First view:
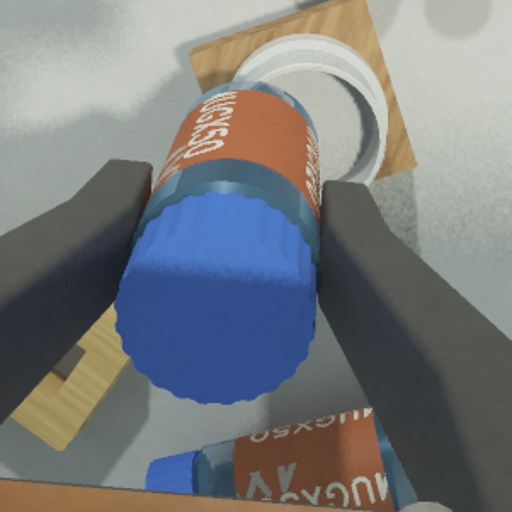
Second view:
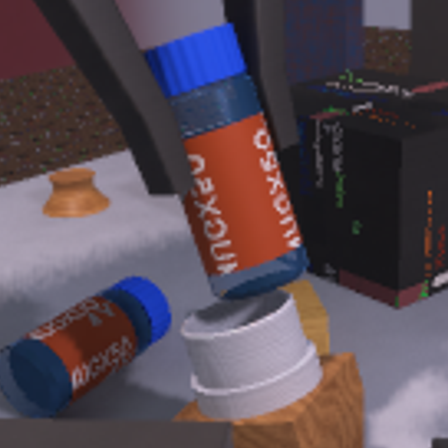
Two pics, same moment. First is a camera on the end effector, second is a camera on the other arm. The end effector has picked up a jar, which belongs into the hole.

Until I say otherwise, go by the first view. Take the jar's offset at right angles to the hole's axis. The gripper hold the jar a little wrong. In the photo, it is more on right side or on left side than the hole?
Left side

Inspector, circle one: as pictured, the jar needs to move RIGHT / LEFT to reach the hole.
Right

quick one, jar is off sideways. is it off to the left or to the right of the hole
to the left

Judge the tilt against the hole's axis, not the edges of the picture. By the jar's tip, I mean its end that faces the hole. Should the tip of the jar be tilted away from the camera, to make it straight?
Yes
